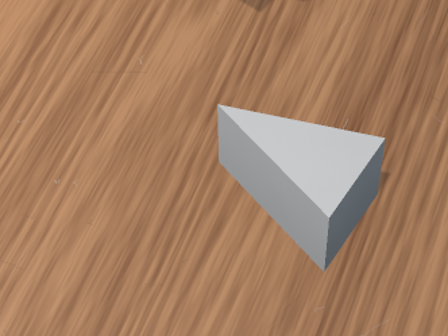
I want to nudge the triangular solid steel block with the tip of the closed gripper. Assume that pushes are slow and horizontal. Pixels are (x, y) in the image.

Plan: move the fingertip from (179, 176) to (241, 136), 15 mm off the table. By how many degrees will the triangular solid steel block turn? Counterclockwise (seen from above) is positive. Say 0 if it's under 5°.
-25

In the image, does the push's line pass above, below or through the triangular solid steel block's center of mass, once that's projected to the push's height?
Above it

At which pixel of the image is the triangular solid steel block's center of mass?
(308, 181)

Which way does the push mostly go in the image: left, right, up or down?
right
